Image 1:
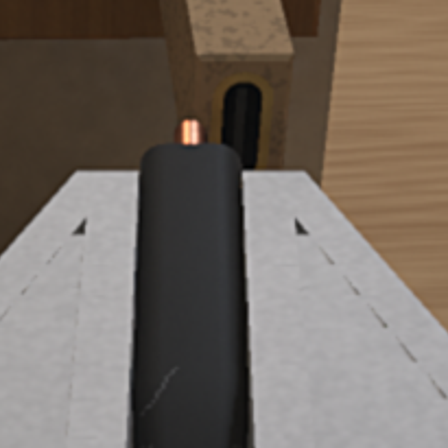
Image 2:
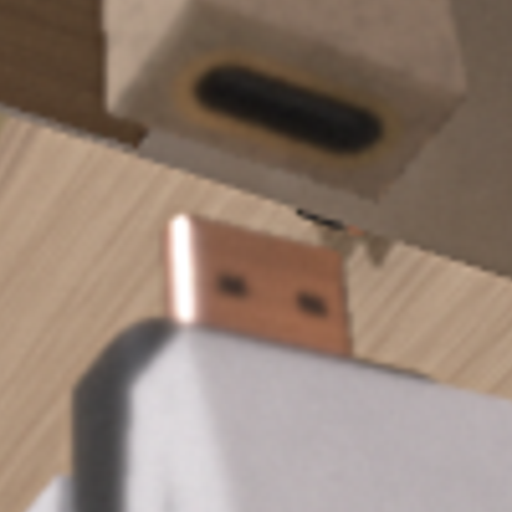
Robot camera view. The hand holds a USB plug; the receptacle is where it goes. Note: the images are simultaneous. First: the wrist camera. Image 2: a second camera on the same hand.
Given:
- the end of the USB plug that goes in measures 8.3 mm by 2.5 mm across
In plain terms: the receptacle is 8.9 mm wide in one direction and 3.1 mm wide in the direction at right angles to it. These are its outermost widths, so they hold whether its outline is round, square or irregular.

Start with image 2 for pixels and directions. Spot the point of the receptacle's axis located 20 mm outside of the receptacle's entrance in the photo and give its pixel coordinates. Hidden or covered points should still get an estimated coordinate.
(330, 509)
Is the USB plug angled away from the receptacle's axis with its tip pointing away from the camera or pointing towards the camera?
towards
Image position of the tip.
(253, 245)
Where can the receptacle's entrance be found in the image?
(289, 110)
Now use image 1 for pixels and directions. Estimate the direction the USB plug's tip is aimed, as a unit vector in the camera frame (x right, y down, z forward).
[0.00, -0.67, 0.74]
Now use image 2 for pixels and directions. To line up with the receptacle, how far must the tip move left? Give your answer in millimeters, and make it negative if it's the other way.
-2.1
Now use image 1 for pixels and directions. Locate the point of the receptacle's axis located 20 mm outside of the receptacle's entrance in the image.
(273, 292)
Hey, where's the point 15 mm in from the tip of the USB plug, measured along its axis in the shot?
(190, 296)
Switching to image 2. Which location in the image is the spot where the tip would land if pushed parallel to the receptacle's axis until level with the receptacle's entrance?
(247, 175)
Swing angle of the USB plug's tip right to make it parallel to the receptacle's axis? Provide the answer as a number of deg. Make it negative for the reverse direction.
0
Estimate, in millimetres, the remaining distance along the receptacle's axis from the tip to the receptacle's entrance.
4.0 mm
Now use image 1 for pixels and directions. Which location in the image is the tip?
(190, 163)
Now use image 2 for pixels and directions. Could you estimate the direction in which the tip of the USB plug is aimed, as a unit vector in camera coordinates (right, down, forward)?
[0.00, -0.84, 0.55]
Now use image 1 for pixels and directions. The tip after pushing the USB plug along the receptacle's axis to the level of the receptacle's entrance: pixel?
(185, 134)
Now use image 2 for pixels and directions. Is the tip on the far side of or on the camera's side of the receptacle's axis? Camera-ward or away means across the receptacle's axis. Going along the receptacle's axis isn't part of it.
far side
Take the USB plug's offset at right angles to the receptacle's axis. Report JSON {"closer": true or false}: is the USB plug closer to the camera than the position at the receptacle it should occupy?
{"closer": false}
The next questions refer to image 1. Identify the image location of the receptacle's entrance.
(240, 130)
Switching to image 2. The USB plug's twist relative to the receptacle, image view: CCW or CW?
CCW
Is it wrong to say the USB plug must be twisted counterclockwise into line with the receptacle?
Yes
